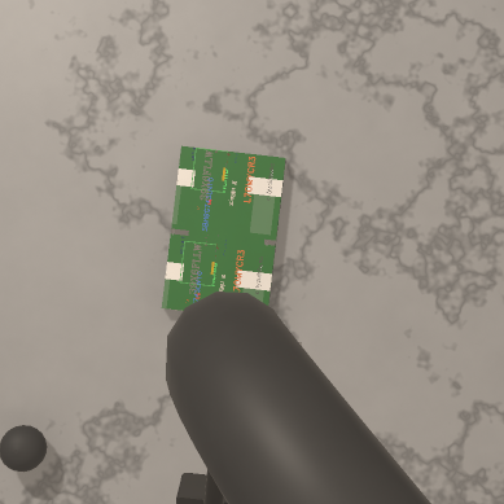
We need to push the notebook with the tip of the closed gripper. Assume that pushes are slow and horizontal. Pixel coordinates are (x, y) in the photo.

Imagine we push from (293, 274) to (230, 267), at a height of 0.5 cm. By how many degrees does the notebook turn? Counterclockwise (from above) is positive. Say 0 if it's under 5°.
-20

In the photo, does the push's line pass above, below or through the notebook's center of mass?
Below it

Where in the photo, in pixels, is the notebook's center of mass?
(224, 233)
